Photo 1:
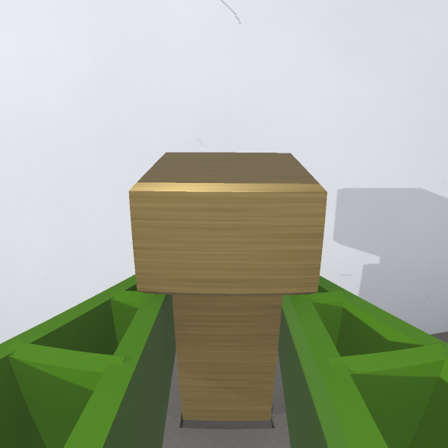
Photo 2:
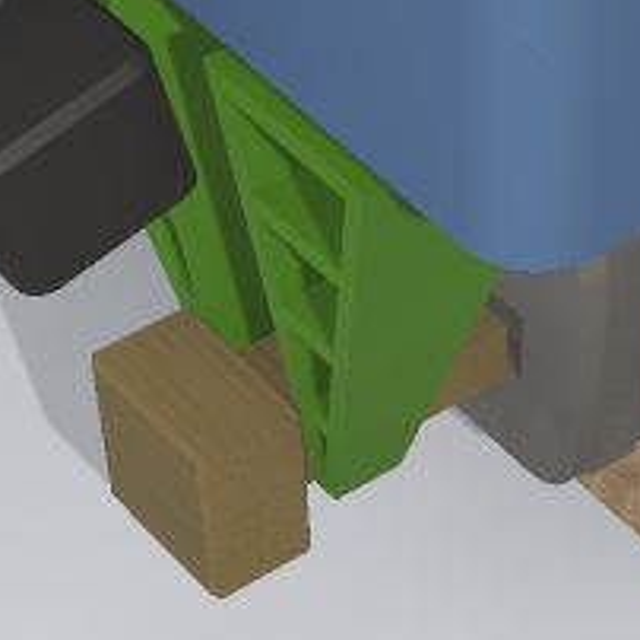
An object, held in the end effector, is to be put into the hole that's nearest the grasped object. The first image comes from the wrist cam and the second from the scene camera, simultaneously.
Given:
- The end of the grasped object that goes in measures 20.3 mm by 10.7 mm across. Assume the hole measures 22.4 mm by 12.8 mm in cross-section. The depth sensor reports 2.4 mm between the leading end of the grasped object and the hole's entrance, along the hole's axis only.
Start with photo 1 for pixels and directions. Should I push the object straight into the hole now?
Yes. It's lined up and straight, so slide it straight in.
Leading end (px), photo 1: (226, 405)
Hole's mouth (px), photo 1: (227, 410)
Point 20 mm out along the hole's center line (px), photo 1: (227, 351)
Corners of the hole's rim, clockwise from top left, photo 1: (184, 391), (270, 392), (275, 428), (179, 427)
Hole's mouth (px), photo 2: (477, 310)
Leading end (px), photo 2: (466, 315)
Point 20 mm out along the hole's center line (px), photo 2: (375, 363)
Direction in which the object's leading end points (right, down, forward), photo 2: [0.76, -0.50, 0.41]
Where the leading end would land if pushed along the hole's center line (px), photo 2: (478, 309)
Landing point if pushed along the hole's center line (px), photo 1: (226, 411)
